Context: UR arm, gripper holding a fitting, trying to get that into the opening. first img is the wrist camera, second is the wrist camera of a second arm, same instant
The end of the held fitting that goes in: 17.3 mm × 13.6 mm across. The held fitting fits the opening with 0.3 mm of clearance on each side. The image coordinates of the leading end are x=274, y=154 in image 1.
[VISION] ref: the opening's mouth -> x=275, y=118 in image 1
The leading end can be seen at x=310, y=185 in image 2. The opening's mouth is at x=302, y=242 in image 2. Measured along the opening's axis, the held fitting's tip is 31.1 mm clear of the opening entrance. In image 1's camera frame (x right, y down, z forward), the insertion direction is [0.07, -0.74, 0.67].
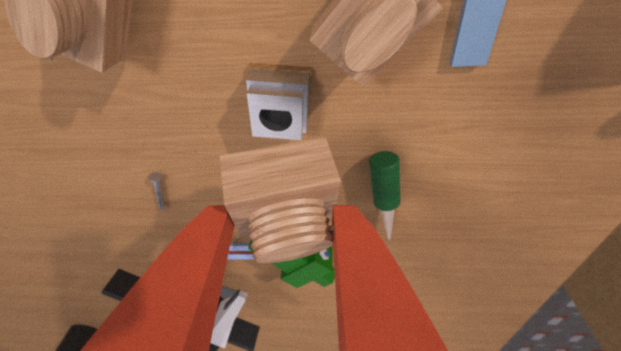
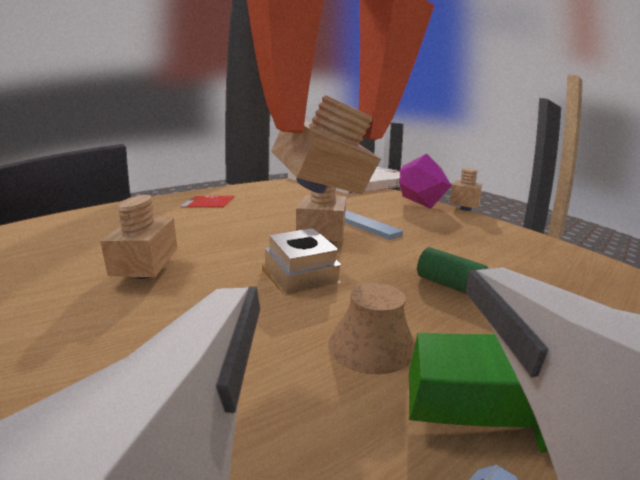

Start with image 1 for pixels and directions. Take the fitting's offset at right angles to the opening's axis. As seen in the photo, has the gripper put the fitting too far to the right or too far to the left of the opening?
It has put it too far to the right.

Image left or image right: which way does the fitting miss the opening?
Image right

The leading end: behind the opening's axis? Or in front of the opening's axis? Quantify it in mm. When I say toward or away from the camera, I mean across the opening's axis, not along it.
4 mm in front

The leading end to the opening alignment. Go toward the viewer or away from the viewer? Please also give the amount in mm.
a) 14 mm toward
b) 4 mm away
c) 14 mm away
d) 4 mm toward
b

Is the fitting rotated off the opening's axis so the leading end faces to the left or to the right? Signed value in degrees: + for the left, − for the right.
20

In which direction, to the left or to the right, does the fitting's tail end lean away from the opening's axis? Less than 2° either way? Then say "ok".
Right

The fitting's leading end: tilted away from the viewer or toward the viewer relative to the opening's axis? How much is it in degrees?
5° toward
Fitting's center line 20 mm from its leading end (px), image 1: x=282, y=191
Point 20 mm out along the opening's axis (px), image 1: x=269, y=143
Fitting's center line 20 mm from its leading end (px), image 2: x=326, y=152
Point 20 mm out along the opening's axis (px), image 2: x=304, y=208
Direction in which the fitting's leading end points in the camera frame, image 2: [-0.42, 0.82, 0.39]
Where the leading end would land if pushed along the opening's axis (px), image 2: x=306, y=238
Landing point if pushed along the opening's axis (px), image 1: x=283, y=113

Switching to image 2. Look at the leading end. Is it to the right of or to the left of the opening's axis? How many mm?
2 mm right

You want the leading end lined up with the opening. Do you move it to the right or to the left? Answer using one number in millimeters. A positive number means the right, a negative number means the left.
-2
